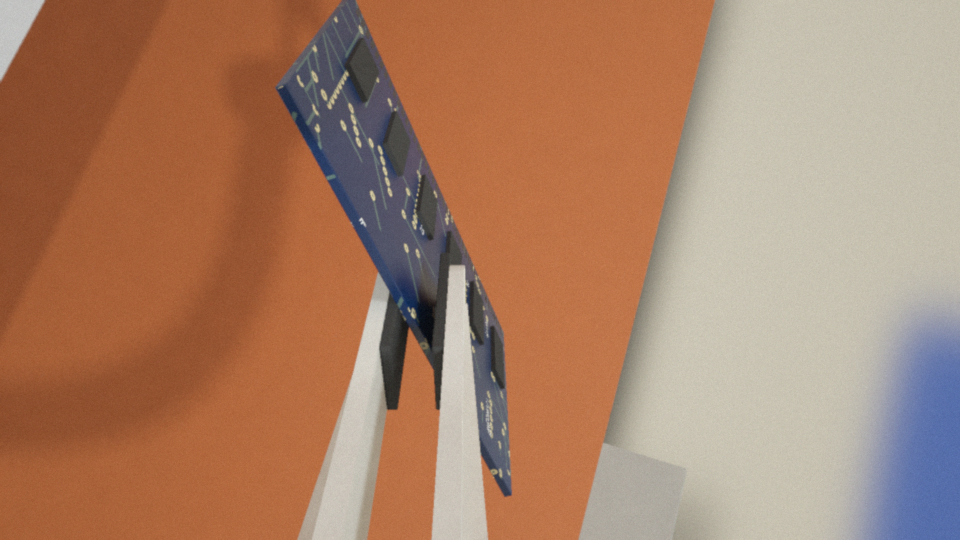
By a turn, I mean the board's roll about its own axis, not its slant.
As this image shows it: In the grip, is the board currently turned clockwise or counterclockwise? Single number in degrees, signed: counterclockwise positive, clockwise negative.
19.8
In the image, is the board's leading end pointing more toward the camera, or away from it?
away
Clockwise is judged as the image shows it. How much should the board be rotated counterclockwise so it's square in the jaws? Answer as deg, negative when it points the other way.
-19.8
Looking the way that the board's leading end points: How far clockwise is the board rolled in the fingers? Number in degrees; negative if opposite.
-19.8
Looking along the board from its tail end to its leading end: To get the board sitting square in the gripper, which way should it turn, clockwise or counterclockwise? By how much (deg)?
clockwise, 19.8°
